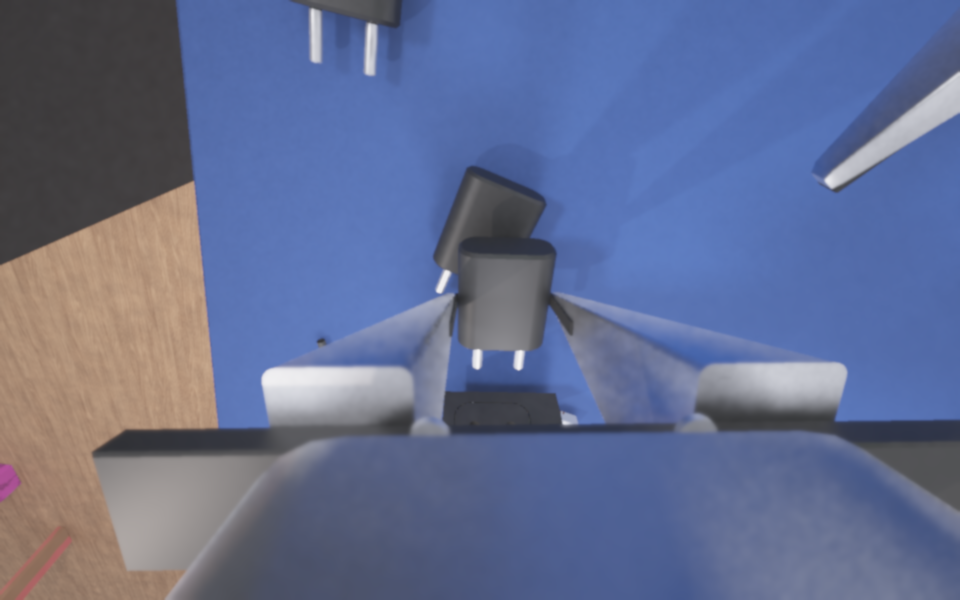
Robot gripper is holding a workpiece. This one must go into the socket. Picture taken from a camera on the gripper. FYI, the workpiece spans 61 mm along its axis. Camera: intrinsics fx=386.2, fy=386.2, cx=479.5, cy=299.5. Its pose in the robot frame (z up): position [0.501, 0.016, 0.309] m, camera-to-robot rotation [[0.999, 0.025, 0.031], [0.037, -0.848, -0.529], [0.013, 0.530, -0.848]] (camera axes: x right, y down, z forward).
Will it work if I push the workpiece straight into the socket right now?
Yes. It's lined up and straight, so slide it straight in.
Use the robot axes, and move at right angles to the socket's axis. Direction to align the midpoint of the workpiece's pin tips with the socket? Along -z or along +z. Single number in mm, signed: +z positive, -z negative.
0.0
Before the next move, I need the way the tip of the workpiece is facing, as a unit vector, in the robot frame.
[0.00, -1.00, 0.00]
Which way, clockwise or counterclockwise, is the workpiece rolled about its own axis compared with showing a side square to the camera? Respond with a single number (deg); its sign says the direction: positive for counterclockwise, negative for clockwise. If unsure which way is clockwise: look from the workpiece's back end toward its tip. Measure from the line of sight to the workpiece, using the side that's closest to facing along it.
6
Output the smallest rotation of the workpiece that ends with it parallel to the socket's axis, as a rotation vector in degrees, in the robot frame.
[0, 0, 0]
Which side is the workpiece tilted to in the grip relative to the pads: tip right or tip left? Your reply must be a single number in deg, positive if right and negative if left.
-2
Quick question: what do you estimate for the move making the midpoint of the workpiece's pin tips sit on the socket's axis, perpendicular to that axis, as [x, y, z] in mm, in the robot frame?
[0.0, 0.0, 0.0]
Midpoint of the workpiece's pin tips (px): (497, 366)
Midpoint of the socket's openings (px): (492, 425)
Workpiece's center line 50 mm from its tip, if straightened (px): (505, 270)
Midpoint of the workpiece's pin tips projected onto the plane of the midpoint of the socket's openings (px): (492, 425)
